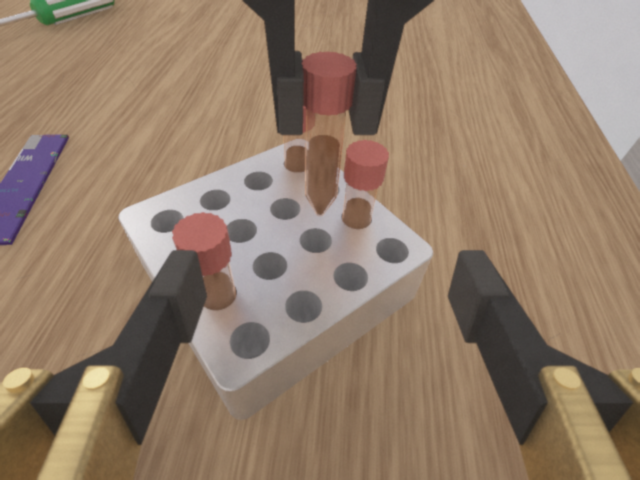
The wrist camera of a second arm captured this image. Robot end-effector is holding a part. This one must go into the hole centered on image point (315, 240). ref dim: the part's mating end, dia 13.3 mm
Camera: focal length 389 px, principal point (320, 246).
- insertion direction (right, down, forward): [-0.05, 0.63, 0.77]

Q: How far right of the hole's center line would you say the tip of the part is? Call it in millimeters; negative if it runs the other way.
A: 1

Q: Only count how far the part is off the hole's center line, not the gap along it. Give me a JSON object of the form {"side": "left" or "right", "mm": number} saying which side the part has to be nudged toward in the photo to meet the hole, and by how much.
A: {"side": "left", "mm": 1}
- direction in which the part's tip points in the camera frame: [-0.05, 0.63, 0.77]
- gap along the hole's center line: 7 mm

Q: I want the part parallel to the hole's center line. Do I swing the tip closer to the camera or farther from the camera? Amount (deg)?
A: 0°
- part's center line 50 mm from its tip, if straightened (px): (326, 108)
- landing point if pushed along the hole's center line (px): (319, 225)
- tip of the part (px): (319, 213)

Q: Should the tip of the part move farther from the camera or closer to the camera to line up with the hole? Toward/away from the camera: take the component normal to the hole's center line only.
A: closer

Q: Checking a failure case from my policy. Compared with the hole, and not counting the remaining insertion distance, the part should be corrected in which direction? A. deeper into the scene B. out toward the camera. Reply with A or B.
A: B
